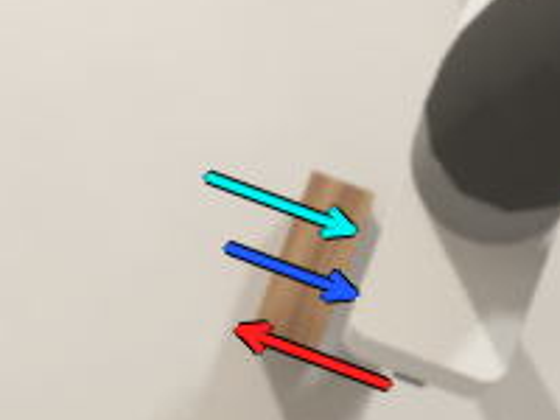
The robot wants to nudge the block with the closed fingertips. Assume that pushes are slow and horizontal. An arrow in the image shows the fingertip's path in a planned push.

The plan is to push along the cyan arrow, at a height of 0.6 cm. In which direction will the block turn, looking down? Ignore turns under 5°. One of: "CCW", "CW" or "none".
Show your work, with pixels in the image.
The push goes from (209, 177) to (350, 230).
In the image, it goes mostly right.
The center of mass is at (312, 267).
The push's line passes above the center of mass.
Pushing right, above the center of mass, turns it clockwise.
Answer: CW
